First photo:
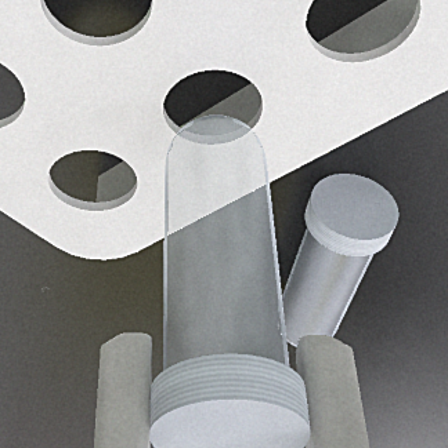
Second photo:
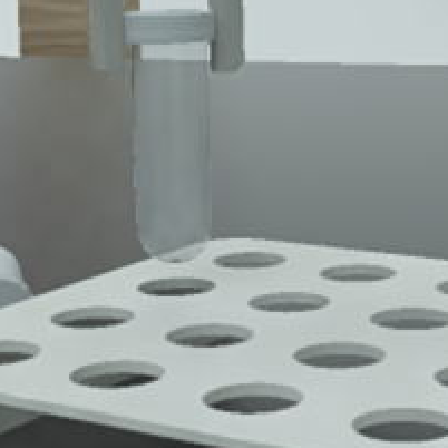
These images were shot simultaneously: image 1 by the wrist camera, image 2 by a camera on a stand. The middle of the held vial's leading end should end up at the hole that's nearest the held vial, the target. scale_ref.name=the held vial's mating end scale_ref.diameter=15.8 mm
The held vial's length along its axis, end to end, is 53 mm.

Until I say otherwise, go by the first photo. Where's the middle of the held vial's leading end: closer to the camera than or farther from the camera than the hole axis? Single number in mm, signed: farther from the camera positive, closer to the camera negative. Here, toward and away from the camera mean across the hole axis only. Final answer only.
0
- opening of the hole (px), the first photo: (212, 108)
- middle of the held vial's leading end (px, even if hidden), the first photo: (213, 131)
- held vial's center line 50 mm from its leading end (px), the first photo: (228, 416)
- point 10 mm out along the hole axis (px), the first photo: (214, 151)
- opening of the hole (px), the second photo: (176, 286)
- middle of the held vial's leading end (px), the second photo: (175, 261)
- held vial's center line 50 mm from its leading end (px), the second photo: (168, 24)
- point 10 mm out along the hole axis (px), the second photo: (174, 240)
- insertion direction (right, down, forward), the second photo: [0.02, 0.99, 0.11]
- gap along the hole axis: 5 mm
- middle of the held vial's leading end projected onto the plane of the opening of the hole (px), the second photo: (176, 286)
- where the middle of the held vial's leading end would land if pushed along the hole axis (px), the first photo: (212, 108)
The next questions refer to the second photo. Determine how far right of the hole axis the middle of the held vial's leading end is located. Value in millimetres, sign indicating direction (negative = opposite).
0
